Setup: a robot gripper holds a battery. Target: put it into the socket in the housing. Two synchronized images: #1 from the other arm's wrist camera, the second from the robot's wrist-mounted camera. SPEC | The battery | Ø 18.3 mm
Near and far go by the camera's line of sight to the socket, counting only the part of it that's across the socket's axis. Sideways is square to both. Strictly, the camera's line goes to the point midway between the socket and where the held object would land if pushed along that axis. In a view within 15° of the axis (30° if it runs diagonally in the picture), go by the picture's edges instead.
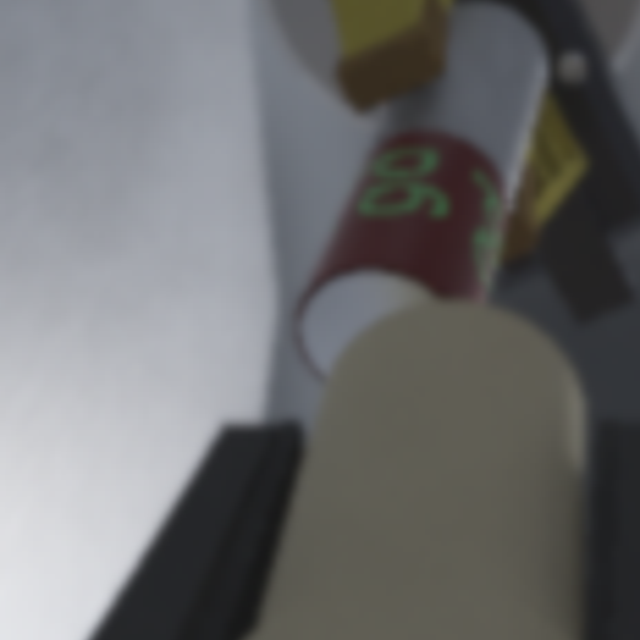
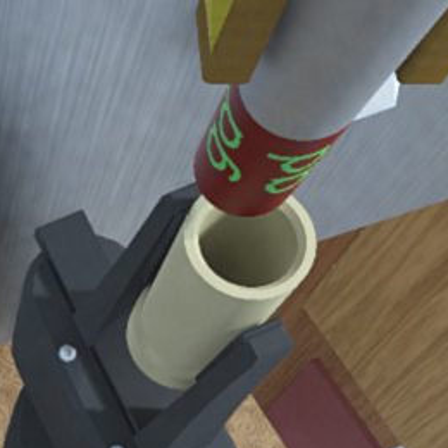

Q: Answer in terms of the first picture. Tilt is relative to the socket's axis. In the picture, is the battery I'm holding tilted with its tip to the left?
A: Yes
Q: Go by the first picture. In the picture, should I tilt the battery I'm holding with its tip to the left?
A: No
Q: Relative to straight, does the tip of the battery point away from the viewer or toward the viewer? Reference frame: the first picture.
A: away
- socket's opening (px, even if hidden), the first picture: x=452, y=413
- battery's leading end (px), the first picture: x=380, y=339
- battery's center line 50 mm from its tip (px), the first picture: x=463, y=110
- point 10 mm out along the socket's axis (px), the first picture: x=459, y=359
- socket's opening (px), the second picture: x=250, y=238
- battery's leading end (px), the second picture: x=245, y=167
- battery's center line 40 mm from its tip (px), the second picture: x=336, y=27
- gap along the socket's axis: 12.3 mm
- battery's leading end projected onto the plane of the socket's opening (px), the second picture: x=224, y=204
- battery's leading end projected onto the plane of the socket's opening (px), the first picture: x=366, y=406
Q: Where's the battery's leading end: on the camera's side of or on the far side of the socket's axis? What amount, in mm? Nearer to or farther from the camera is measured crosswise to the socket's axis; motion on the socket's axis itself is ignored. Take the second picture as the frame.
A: far side, 3.5 mm
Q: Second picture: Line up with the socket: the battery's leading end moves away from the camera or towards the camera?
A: towards
